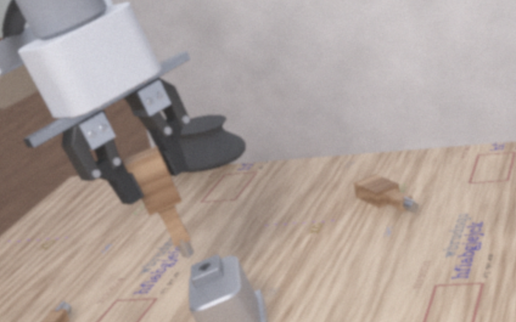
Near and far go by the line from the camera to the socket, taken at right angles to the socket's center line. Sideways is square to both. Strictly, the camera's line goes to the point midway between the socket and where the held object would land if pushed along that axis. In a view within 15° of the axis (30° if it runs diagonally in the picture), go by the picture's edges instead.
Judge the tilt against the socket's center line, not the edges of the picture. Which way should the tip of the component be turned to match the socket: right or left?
Right

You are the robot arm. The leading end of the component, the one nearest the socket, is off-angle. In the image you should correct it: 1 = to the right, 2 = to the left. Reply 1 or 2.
1

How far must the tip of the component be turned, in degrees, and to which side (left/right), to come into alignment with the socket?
2 degrees, right

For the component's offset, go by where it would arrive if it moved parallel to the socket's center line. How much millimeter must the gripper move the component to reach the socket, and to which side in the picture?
5.7 mm to the right

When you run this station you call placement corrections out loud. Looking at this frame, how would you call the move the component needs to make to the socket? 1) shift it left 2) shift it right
2

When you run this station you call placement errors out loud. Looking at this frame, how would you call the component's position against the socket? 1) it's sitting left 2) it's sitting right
1
